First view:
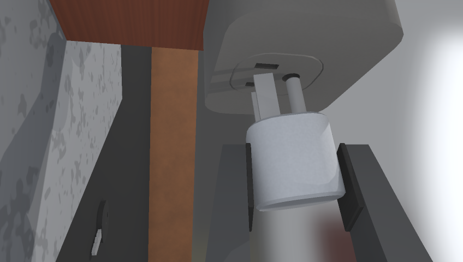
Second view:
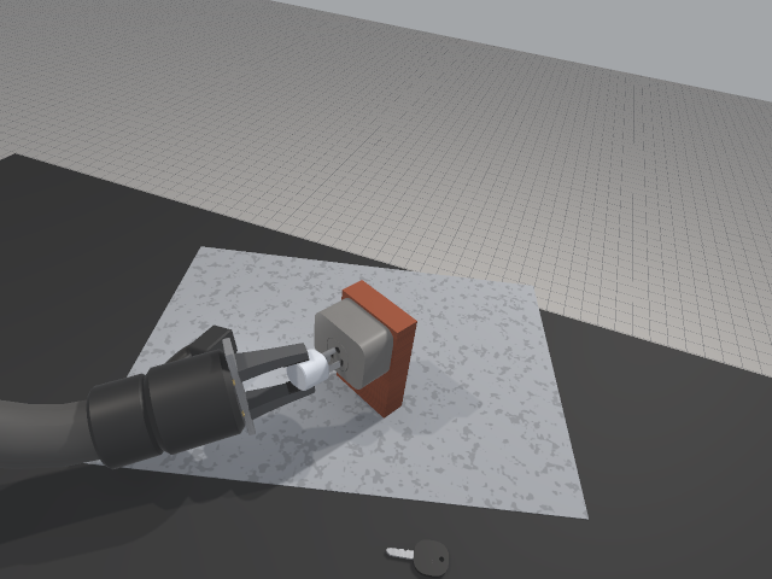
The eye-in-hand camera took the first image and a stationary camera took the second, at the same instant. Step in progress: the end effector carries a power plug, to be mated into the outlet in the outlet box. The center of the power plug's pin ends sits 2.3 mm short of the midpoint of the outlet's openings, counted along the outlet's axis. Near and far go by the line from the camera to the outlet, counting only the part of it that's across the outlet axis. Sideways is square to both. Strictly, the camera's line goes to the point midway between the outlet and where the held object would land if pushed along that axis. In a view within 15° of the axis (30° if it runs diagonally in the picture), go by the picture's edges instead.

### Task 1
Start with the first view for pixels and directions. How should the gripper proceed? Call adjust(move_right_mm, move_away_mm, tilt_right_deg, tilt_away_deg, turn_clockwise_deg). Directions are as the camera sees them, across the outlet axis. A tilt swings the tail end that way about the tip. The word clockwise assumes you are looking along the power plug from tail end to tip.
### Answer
adjust(0.0, 0.9, -4, -1, 12)
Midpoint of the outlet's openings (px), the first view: [275, 76]
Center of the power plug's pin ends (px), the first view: [275, 81]
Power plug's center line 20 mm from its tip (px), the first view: [286, 135]
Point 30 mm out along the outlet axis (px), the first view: [284, 159]
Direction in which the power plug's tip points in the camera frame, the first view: [-0.13, -0.94, 0.32]
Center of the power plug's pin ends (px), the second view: [334, 355]
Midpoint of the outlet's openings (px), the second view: [337, 354]
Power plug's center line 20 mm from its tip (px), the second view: [316, 364]
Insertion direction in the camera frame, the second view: [0.72, -0.38, 0.59]
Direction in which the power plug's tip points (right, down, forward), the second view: [0.71, -0.32, 0.63]
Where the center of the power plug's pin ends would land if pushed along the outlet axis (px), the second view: [336, 354]
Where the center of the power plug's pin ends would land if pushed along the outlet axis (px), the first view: [275, 75]
